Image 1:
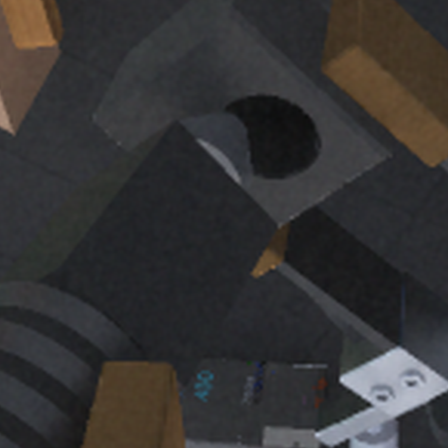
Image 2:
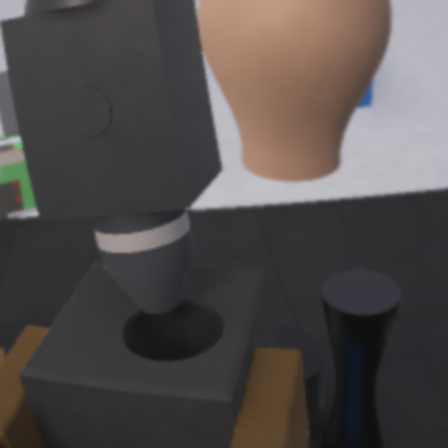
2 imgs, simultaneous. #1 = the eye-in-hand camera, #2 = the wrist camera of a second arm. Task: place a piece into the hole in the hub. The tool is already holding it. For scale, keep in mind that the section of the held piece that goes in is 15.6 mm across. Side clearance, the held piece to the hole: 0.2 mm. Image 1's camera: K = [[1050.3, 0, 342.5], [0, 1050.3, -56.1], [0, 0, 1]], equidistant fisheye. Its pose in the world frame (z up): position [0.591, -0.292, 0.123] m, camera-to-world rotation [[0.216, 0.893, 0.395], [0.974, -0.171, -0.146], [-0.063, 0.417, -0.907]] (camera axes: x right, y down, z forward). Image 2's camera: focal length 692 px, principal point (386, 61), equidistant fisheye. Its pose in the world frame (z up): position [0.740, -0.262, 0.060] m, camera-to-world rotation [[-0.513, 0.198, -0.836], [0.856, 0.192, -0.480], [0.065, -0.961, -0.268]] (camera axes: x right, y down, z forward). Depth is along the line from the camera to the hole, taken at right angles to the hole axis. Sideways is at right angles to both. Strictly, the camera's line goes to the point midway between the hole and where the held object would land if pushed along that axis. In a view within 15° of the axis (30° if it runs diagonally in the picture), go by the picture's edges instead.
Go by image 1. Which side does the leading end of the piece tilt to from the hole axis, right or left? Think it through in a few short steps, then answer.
Leading end at (227, 129)
50 mm back along its center line: (69, 351)
If it were straight, that would be at (143, 371)
The difference has a component of 77.6 px left
At about 8.2 px/mm, that's 77.6 / 8.2 = 9.5 mm
Its tail end leans asin(9.5 / 50) = 11° that way, so its leading end points right
Answer: right

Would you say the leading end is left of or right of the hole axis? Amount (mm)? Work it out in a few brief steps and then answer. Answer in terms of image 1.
Leading end at (227, 129), hole at (267, 137)
Gap along the axis ≈ 0.8 mm
Pushed straight in, it lands at (228, 126)
Its miss has a component of 40.8 px left
Scale that way ≈ 6.36 px/mm
Offset = 40.8 / 6.36 = 6.4 mm
Answer: 6.4 mm left
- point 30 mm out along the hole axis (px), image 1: (228, 270)
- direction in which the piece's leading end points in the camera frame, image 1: [0.31, -0.42, 0.85]
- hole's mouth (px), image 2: (172, 329)
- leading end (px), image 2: (161, 305)
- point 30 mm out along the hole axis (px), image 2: (146, 160)
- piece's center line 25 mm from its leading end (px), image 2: (128, 164)
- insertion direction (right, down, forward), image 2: [0.00, 0.97, 0.26]
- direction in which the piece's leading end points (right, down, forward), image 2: [0.13, 0.98, 0.12]
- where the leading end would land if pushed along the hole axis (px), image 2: (162, 308)
